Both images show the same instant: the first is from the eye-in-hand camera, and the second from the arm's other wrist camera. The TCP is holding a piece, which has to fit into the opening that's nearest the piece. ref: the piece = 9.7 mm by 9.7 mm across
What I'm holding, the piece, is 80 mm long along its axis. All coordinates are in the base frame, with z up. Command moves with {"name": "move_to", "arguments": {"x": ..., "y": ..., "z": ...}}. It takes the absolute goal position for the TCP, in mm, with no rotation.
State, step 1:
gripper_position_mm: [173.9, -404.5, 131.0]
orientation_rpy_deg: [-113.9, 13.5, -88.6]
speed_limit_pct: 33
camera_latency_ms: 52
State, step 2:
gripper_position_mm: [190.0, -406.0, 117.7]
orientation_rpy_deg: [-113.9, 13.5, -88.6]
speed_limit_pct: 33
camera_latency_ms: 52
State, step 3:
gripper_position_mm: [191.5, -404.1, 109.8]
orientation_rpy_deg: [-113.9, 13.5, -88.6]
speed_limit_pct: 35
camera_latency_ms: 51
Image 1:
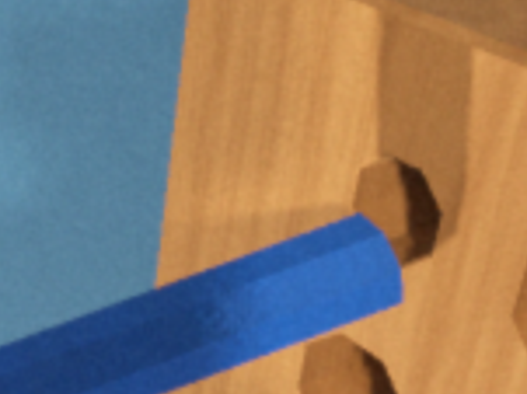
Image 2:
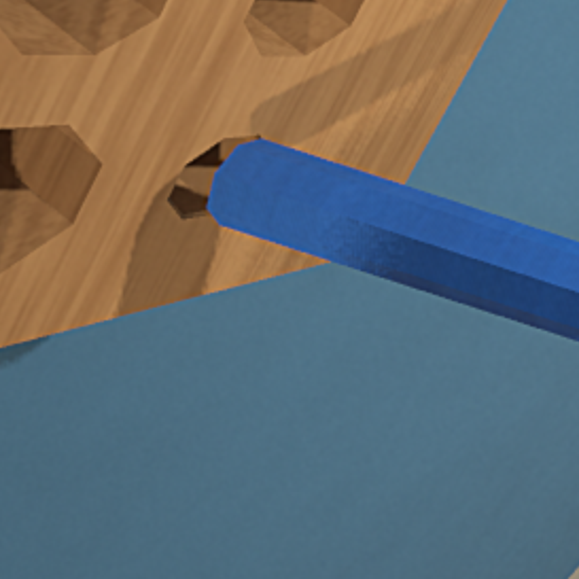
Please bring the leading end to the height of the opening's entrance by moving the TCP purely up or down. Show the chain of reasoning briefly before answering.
Now at [191.5, -404.1, 109.8]
Move by [0.0, 0.0, -4.9]
x: 191.5 + 0.0 = 191.5
y: -404.1 + 0.0 = -404.1
z: 109.8 - 4.9 = 104.9
=> {"name": "move_to", "arguments": {"x": 191.5, "y": -404.1, "z": 104.9}}
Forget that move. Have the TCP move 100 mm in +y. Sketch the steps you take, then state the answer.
Now at [191.5, -404.1, 109.8]
Move by [0.0, 100.0, 0.0]
x: 191.5 + 0.0 = 191.5
y: -404.1 + 100.0 = -304.1
z: 109.8 + 0.0 = 109.8
=> {"name": "move_to", "arguments": {"x": 191.5, "y": -304.1, "z": 109.8}}
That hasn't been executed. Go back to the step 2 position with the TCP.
{"name": "move_to", "arguments": {"x": 190.0, "y": -406.0, "z": 117.7}}
